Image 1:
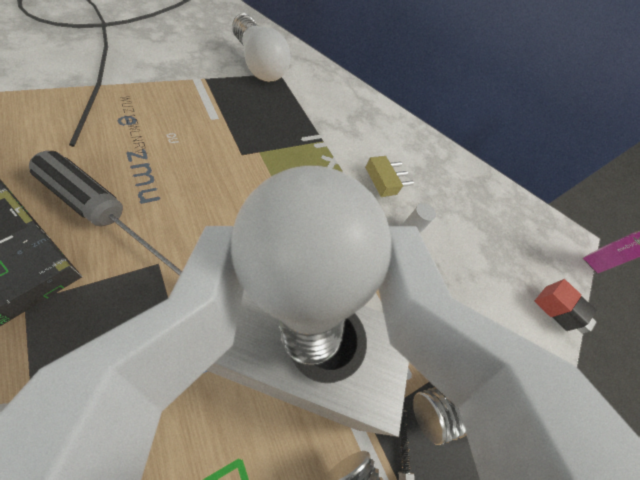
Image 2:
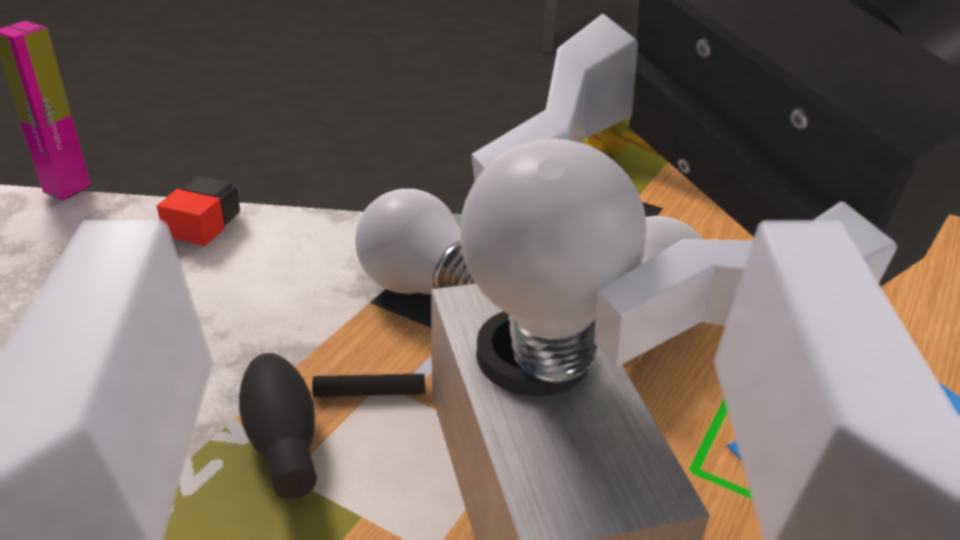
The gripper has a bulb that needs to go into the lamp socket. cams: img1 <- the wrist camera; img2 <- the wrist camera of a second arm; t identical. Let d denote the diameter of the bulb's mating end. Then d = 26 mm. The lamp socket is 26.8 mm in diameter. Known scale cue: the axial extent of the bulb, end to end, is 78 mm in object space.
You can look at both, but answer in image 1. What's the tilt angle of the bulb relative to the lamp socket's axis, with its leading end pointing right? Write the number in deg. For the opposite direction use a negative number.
11.3

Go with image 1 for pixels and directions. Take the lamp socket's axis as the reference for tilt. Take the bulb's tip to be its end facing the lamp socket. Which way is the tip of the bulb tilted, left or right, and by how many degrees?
Right, 11.3 degrees

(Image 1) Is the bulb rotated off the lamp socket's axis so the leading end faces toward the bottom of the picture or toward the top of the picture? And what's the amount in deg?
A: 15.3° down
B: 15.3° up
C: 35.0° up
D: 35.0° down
A

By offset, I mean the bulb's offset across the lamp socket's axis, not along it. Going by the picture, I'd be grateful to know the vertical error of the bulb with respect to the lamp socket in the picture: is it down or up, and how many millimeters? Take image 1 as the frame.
Down, 0.7 mm
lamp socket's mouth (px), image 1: (329, 338)
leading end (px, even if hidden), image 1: (311, 336)
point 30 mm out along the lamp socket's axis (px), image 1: (350, 319)
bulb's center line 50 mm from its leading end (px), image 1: (311, 257)
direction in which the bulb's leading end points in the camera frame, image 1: [-0.01, 0.72, 0.70]
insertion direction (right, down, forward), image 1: [-0.22, 0.49, 0.84]
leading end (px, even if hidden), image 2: (555, 346)
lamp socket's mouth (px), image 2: (534, 342)
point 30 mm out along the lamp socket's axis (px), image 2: (541, 263)
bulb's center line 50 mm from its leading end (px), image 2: (552, 244)
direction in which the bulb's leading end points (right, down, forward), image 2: [0.09, 0.59, 0.80]
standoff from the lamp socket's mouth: 4.7 mm
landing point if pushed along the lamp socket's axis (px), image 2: (553, 358)
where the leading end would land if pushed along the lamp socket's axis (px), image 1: (309, 338)

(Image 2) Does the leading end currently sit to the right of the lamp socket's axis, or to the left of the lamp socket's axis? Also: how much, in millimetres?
right, 6.5 mm

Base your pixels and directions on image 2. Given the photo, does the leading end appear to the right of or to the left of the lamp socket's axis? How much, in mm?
right, 6.5 mm
